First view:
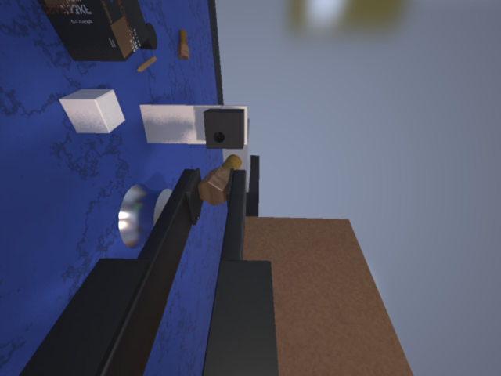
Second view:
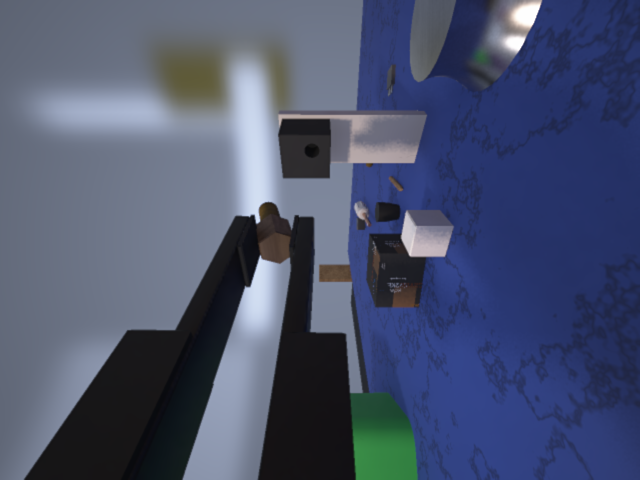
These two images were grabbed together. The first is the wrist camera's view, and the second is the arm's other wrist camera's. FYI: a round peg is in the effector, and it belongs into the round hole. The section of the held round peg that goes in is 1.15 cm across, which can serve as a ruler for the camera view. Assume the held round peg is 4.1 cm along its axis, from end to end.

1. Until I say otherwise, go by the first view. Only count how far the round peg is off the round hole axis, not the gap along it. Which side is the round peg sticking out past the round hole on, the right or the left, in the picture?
right
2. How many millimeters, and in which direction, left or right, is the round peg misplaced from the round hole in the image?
24.0 mm, right
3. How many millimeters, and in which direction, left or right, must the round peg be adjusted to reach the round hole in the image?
24.0 mm, left
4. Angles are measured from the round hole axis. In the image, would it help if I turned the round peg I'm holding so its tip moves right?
No
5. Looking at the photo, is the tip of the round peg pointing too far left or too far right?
It's pointing too far right.
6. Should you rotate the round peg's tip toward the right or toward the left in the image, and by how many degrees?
Toward the left, 15°
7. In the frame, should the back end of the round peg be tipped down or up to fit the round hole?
up
